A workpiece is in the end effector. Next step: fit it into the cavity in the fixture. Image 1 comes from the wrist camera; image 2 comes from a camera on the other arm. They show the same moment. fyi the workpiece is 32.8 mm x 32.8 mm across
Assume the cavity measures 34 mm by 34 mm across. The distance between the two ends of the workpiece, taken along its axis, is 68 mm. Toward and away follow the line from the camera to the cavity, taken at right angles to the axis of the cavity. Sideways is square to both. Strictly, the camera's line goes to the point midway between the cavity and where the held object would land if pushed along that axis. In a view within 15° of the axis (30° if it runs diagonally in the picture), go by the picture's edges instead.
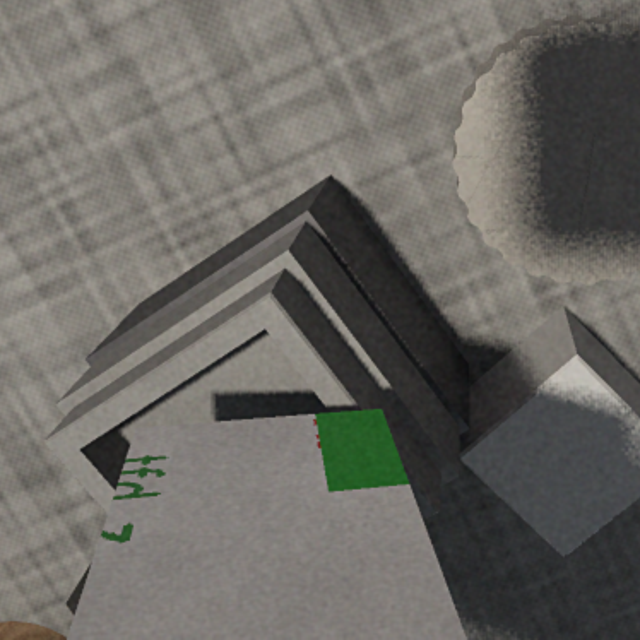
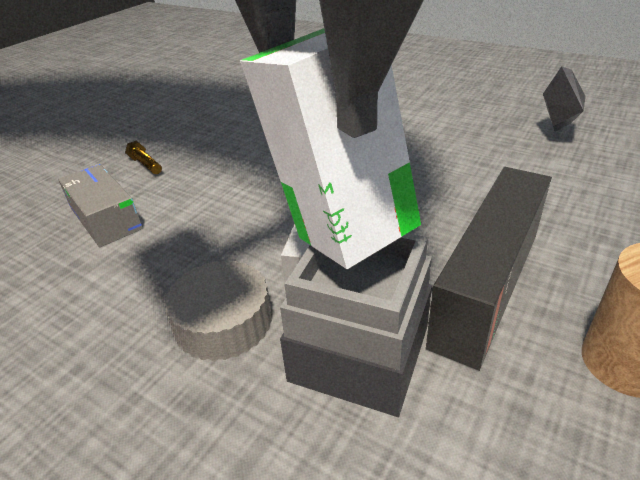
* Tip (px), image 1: (266, 528)
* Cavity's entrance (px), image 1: (242, 478)
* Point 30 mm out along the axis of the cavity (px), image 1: (183, 616)
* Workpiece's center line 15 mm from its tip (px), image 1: (268, 586)
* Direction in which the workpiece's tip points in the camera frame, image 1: [-0.21, -0.17, 0.96]
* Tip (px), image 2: (358, 232)
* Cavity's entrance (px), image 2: (359, 258)
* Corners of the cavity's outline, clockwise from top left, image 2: (332, 223), (415, 240), (391, 300), (298, 278)
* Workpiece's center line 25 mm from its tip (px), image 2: (342, 171)
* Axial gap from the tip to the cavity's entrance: 8 mm
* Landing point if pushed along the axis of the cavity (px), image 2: (358, 248)
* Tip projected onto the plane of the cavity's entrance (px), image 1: (277, 497)
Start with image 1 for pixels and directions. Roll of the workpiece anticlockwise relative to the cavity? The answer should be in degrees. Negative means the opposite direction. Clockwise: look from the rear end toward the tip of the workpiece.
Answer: -35
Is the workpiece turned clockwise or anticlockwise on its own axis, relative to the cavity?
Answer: Clockwise
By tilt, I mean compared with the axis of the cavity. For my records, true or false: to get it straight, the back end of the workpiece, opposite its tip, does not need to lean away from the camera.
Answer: False
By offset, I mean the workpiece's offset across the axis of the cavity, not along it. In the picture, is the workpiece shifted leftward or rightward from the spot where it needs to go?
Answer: It's shifted rightward.
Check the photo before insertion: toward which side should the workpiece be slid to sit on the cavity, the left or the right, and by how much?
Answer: The left, 6 mm
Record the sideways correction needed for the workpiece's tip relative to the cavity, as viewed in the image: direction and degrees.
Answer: Right, 9°
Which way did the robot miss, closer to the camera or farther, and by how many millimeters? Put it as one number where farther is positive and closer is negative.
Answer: +1 mm
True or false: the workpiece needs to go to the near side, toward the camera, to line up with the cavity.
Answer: True
